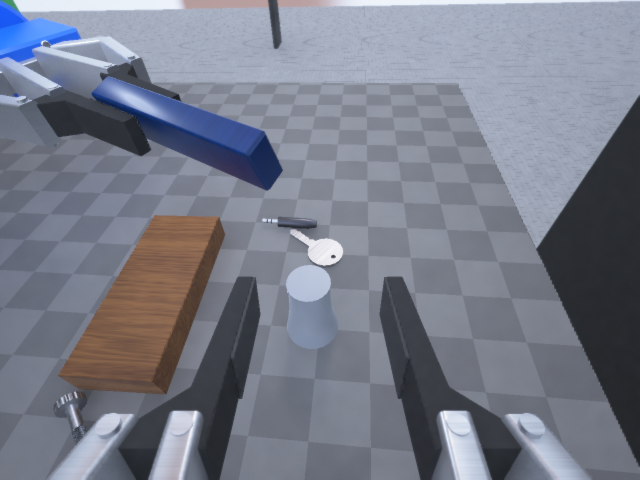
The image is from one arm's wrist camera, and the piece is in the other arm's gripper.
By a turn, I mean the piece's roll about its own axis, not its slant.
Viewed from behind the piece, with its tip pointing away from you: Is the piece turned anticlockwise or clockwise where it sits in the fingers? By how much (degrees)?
19 deg clockwise
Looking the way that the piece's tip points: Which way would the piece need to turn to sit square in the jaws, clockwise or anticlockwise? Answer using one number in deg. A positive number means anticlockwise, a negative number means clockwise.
19
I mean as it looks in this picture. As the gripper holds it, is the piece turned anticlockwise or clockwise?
Anticlockwise
